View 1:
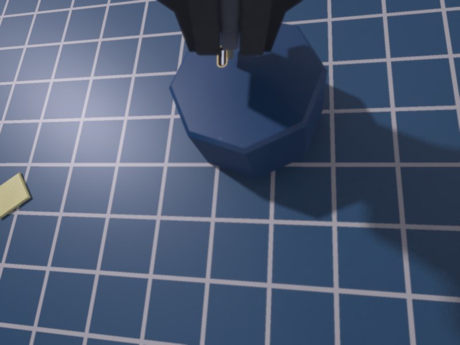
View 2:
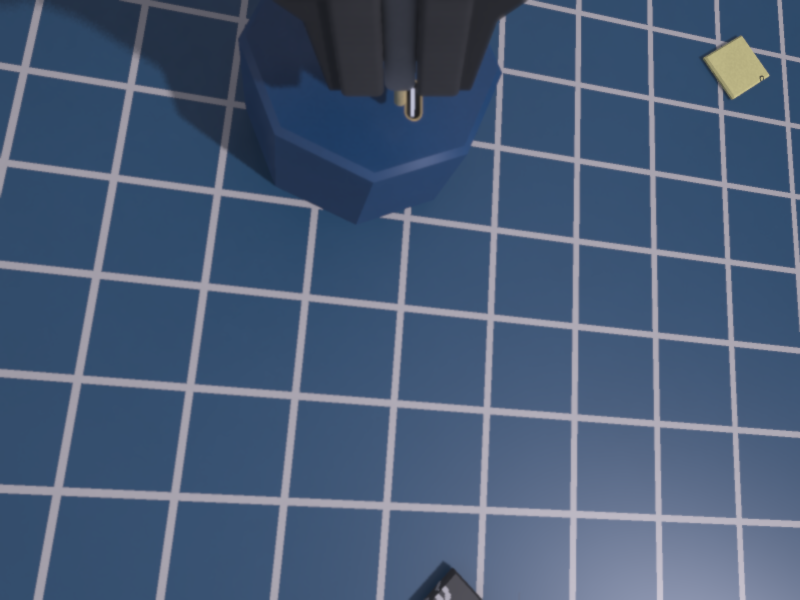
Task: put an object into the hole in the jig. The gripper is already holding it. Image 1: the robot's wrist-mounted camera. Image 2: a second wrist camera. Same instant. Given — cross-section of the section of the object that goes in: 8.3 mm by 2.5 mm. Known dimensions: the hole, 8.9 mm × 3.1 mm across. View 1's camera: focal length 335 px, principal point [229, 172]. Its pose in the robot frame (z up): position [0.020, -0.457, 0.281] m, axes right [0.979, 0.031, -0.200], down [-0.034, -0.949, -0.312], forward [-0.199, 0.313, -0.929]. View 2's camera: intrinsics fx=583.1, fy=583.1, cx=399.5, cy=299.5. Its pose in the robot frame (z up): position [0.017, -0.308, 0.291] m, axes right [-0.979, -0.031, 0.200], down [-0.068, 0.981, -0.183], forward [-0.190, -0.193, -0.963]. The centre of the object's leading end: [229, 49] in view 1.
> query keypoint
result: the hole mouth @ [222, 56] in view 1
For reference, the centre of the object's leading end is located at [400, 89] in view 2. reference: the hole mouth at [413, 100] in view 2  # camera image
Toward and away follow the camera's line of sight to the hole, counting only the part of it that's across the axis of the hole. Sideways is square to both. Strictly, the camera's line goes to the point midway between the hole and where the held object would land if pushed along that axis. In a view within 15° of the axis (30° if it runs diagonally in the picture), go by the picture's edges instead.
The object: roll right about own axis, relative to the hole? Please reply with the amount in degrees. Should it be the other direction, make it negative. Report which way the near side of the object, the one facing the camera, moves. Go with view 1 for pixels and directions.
+0.2
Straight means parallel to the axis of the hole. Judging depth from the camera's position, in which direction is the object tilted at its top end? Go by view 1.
Toward the camera's position
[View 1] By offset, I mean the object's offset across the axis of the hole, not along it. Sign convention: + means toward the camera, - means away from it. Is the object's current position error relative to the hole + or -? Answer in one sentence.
The error is +.
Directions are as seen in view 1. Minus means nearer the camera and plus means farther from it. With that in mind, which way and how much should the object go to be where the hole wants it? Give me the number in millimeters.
+1.1 mm
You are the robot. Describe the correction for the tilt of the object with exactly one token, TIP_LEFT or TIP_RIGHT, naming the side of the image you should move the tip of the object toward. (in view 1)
TIP_RIGHT
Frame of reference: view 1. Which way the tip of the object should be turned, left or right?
It should be turned to the right.
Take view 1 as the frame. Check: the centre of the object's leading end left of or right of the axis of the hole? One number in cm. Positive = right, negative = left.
+0.35
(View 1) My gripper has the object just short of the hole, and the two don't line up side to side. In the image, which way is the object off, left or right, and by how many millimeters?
Right, 3.5 mm
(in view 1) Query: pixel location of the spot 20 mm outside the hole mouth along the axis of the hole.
[208, 17]
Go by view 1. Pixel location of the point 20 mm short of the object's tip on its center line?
[229, 10]
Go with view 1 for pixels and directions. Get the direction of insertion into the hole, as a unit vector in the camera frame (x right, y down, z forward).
[0.20, 0.31, 0.93]
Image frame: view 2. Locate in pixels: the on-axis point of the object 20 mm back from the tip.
[400, 21]
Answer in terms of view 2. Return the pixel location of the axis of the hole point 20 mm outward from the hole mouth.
[437, 44]
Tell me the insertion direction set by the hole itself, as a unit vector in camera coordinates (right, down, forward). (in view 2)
[-0.20, 0.18, 0.96]
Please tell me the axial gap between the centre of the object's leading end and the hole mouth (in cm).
0.35 cm
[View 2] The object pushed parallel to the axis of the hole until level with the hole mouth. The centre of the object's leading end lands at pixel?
[396, 97]
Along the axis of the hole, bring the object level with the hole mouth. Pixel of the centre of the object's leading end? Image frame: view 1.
[231, 55]
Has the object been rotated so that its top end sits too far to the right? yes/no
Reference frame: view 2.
no
